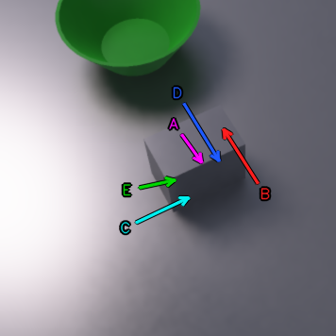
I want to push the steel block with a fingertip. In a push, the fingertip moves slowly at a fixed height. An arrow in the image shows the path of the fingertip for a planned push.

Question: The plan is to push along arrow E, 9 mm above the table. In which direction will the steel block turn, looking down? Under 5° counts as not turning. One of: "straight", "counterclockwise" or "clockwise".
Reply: straight
